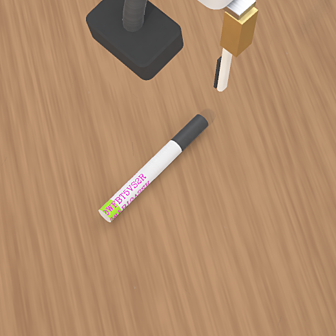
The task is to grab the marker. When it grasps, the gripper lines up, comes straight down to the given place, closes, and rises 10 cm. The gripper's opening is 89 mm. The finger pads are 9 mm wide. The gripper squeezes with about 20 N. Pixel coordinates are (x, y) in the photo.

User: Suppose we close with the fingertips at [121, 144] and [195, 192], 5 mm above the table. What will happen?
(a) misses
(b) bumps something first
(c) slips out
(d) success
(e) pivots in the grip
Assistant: d
